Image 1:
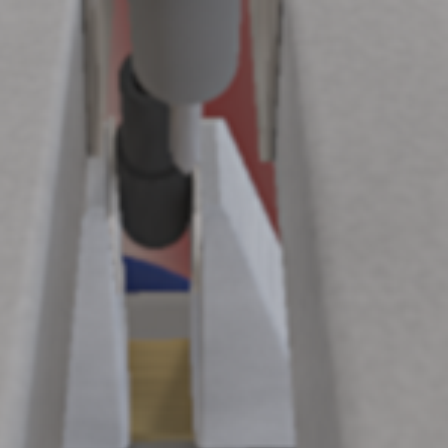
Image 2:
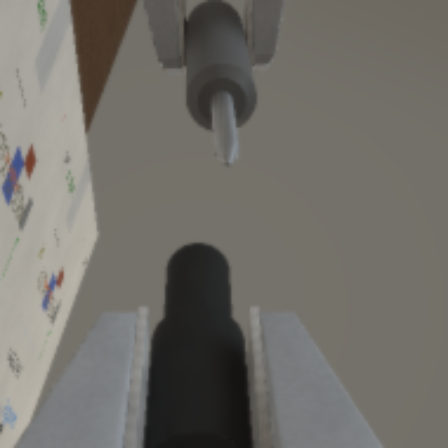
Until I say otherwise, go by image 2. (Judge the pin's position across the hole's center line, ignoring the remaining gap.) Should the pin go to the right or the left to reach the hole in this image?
The left
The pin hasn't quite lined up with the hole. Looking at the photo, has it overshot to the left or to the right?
It has overshot to the right.
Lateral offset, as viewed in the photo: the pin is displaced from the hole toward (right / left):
Right
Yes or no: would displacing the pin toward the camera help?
No
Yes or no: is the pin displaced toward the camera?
Yes
